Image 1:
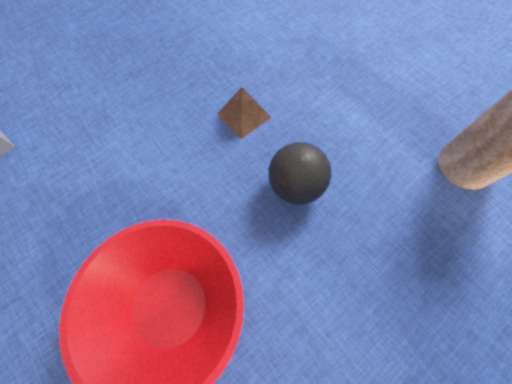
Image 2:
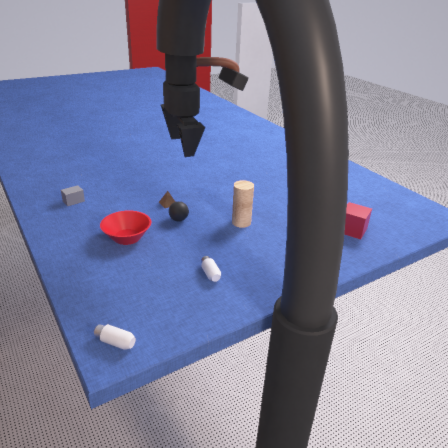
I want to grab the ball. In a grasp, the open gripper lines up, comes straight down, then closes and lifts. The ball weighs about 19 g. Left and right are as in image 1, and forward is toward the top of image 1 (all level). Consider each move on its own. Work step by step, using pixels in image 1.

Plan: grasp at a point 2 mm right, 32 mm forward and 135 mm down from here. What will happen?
Open fingertips: (291, 109) and (363, 206)
Their height above the table: 25 mm
Way in: clear.
The fingers overlap it by 10 mm from their tips.
They meet a corner or a slope.
That's too steep for friction to hold.
Answer: It slips out as the fingers close.

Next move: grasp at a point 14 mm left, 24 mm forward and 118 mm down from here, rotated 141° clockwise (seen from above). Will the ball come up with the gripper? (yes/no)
Open fingertips: (239, 130) and (374, 176)
Their height above the table: 43 mm
Way in: clear.
Between the pads: nothing. They close 4 mm short of it.
Answer: no
